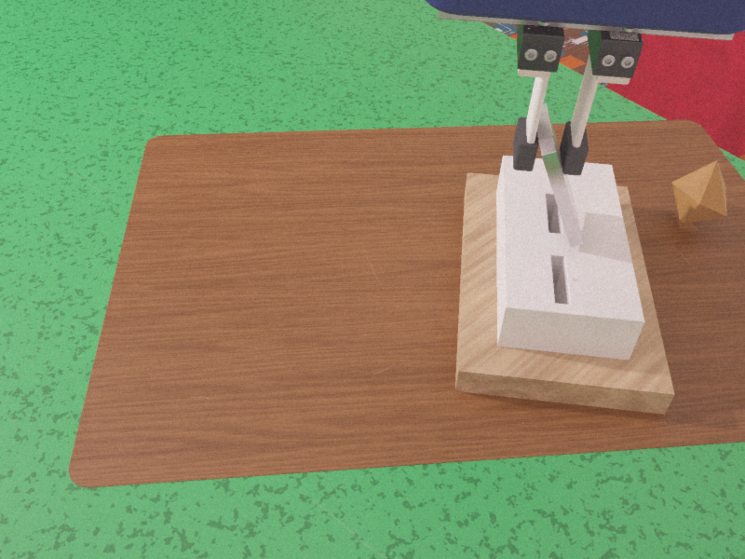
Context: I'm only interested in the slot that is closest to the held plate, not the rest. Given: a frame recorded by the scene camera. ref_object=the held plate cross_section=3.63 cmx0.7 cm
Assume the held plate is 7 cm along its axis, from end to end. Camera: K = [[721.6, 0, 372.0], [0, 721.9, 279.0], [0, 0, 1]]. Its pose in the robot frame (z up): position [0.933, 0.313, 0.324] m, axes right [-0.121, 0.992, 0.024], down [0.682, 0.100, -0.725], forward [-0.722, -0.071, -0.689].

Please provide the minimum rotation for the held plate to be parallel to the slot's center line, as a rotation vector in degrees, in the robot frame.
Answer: [-24, -9, 0]

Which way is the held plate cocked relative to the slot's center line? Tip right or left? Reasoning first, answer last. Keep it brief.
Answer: Tip at (572, 221)
50 mm back along its center line: (552, 157)
If it were straight, that would be at (593, 144)
The difference has a component of 35.9 px left
At about 2.03 px/mm, that's 35.9 / 2.03 = 17.7 mm
Its back end leans asin(17.7 / 50) = 21° that way, so its tip points right
Final answer: right

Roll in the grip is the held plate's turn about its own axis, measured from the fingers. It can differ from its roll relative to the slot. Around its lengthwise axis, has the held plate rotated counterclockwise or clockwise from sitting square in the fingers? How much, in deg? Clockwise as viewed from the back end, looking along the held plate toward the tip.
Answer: counterclockwise, 6 deg

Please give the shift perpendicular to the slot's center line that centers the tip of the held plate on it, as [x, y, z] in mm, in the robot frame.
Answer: [-14.4, -8.1, 0.0]

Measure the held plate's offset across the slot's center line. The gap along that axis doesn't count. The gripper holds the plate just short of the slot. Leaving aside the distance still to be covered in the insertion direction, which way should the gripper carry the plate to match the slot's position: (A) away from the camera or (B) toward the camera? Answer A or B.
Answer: A

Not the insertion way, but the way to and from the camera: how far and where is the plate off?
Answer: 12.3 mm too close to the camera

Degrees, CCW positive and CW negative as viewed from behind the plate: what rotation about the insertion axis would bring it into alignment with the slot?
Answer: -4°

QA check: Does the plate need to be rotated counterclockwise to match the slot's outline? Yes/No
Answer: No

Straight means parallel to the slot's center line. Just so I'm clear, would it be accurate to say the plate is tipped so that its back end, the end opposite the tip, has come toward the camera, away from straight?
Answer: Yes

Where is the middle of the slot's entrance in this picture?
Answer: (553, 212)

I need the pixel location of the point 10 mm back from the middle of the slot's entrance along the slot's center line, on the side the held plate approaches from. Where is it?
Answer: (557, 198)

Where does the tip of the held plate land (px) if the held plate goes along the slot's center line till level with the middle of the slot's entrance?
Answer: (569, 229)
